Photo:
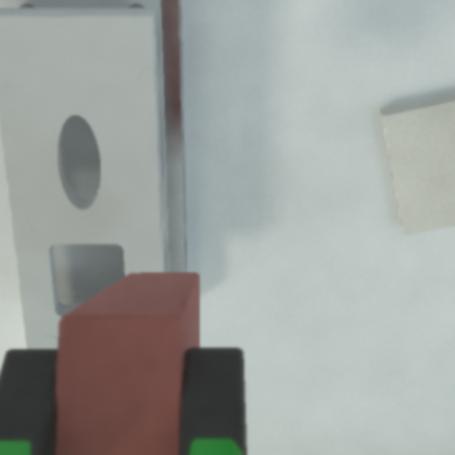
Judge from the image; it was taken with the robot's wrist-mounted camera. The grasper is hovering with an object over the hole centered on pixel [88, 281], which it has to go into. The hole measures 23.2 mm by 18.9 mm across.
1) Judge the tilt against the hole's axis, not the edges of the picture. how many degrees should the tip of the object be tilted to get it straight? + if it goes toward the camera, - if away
+33°
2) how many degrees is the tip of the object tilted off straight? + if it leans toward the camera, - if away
-33°
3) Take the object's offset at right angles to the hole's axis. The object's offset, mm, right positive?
19 mm
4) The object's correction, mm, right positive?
-19 mm
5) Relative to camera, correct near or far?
Far
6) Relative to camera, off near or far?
Near
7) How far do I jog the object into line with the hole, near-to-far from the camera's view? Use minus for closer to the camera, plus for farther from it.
+12 mm
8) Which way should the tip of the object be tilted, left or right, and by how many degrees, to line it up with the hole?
Left, 6 degrees
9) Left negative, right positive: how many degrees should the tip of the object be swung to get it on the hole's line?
-6°
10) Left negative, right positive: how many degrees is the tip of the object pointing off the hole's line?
6°
